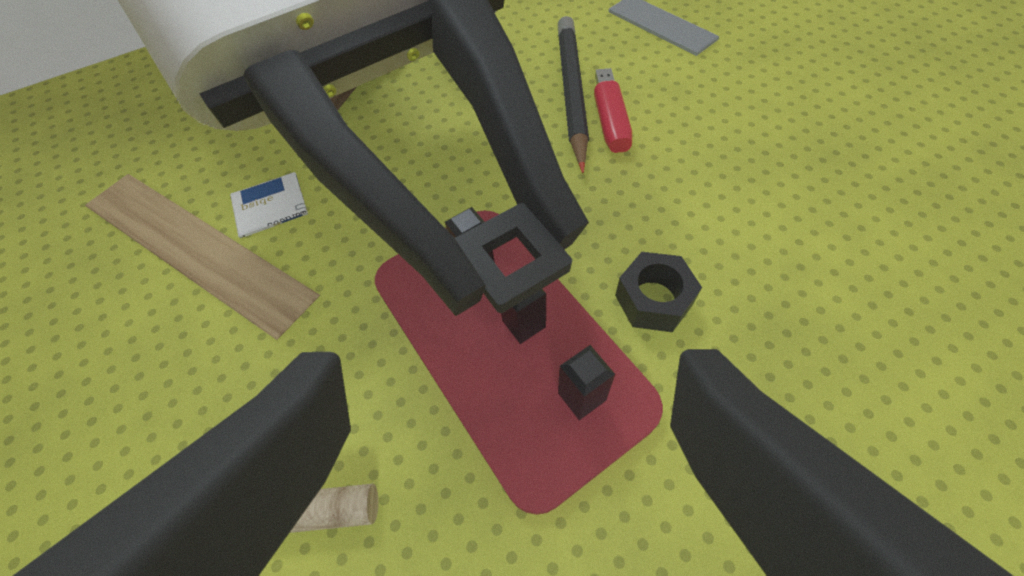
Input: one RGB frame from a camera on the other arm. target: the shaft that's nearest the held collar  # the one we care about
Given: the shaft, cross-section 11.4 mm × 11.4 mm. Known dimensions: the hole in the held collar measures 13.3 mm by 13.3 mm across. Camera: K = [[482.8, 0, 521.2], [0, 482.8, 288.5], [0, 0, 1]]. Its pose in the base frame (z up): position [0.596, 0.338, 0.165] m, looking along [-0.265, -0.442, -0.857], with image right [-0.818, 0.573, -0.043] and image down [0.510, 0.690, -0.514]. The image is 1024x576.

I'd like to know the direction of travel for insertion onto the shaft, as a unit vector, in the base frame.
[0.00, 0.00, -1.00]

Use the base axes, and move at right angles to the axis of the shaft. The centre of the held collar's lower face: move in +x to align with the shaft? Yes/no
Yes

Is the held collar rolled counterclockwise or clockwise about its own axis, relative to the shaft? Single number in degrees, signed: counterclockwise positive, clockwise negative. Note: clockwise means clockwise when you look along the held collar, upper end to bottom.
0.0

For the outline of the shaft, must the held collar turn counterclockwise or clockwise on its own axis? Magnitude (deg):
0.0°

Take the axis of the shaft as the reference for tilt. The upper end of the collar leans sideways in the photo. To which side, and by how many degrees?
Right, 3.7°

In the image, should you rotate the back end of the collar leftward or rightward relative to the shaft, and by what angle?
Leftward, 3.7°

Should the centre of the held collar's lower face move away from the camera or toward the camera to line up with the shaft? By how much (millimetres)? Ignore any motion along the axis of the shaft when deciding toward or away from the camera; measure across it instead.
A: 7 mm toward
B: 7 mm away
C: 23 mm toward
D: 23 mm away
A

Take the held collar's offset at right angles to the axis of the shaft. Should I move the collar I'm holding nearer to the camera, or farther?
I should move it nearer.

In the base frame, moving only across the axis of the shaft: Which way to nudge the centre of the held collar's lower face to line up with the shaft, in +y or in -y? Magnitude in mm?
+y, 8 mm

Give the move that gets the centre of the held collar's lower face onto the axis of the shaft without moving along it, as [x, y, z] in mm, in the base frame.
[1.8, 7.5, 0.0]

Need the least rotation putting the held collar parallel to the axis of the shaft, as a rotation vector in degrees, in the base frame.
[4, 2, 0]

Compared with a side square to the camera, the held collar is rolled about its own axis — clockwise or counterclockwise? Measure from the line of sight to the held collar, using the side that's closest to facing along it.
Counterclockwise

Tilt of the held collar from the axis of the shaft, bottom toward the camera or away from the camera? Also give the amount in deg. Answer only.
Away, 2.1°

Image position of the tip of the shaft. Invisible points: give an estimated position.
(520, 286)

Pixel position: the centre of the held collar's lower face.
(511, 261)

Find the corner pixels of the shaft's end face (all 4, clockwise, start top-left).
(504, 284), (523, 272), (537, 288), (517, 301)

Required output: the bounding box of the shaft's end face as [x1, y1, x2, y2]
[504, 272, 537, 301]

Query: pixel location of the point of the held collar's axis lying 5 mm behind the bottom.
(511, 252)

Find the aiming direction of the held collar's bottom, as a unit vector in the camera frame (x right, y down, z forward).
[-0.02, 0.49, 0.87]

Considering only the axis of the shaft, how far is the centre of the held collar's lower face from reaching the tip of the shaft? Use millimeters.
4 mm

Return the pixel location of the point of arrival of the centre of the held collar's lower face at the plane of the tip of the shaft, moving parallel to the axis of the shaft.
(512, 267)
